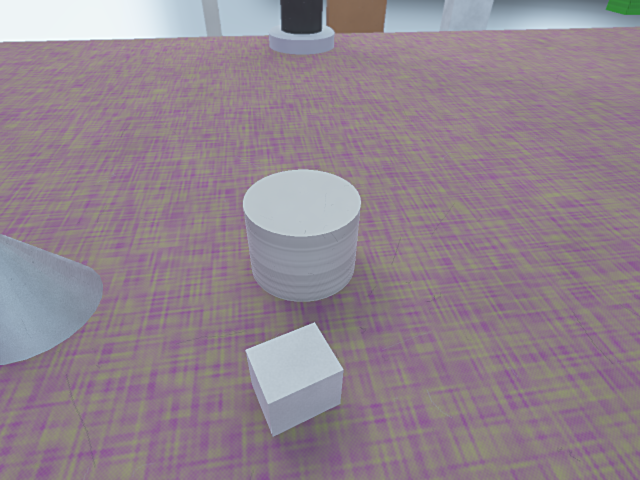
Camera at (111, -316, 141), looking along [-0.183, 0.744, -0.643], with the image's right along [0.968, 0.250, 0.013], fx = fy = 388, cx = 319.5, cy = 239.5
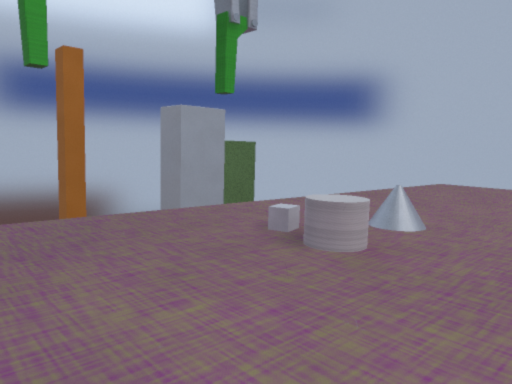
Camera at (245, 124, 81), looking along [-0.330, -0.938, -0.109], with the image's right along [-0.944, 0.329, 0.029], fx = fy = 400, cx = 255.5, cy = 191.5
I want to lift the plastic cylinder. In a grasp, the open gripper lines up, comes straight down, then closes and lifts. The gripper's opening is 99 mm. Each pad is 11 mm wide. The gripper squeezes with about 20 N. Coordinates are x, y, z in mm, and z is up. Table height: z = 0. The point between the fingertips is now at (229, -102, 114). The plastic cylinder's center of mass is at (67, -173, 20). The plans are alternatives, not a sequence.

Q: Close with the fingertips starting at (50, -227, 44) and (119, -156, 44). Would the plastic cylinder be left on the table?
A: Yes

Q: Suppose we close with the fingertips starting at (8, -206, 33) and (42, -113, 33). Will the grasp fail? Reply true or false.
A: true

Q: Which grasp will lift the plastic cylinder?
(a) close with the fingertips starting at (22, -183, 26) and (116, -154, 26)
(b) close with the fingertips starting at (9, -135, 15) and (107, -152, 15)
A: (a)

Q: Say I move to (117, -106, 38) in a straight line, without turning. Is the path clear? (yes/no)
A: yes

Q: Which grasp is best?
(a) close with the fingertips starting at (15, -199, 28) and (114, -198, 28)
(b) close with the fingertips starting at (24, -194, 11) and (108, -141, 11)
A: (b)

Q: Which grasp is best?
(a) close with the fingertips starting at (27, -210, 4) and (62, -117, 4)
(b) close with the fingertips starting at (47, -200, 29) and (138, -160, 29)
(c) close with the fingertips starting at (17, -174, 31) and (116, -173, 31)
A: (c)

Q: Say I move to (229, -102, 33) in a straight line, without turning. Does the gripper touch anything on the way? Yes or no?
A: No

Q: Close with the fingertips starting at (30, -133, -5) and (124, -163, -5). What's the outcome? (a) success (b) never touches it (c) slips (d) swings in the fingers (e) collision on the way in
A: e

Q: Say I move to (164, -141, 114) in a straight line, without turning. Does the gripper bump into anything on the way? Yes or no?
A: No

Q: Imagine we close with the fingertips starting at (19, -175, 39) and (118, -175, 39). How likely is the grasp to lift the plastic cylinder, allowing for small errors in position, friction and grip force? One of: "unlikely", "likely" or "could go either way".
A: could go either way
